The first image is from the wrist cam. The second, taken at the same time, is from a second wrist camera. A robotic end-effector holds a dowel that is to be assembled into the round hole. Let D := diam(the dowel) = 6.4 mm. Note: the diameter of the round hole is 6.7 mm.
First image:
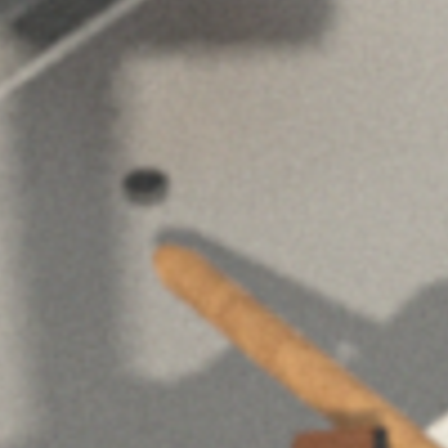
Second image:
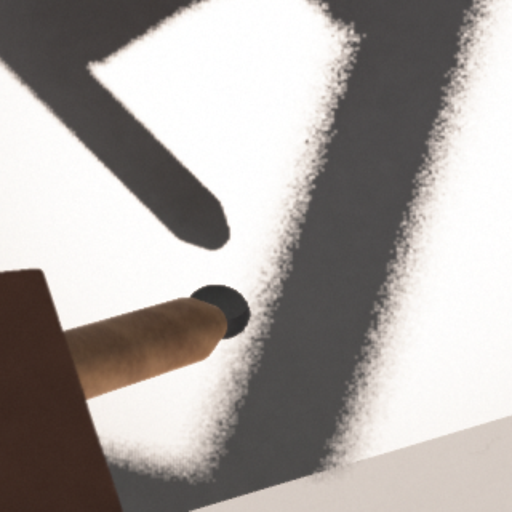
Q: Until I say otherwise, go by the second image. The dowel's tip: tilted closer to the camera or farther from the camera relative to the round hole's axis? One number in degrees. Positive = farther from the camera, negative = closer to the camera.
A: +13
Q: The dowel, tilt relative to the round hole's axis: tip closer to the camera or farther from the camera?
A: farther
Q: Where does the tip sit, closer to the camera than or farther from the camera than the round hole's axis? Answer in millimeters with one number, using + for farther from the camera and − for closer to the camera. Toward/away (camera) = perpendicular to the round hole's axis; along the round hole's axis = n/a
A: -4.8
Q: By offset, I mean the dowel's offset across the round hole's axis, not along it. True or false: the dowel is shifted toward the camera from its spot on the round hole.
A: True
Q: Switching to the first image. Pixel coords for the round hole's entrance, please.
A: (146, 187)
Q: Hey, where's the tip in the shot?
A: (162, 255)
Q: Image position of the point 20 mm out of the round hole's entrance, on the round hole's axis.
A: (160, 266)
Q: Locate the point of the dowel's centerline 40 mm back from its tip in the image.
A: (374, 424)
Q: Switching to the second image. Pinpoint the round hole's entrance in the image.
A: (217, 312)
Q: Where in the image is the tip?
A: (211, 322)
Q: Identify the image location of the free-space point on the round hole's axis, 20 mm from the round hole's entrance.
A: (204, 419)
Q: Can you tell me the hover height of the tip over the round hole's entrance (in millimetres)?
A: 10.4 mm
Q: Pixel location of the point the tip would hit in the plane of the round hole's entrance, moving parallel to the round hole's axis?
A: (218, 271)
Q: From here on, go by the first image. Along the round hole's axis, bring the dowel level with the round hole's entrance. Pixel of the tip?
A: (155, 215)
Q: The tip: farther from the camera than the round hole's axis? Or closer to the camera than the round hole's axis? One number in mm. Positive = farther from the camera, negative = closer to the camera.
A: +4.8
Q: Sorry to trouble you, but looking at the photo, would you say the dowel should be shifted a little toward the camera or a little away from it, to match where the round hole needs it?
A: toward
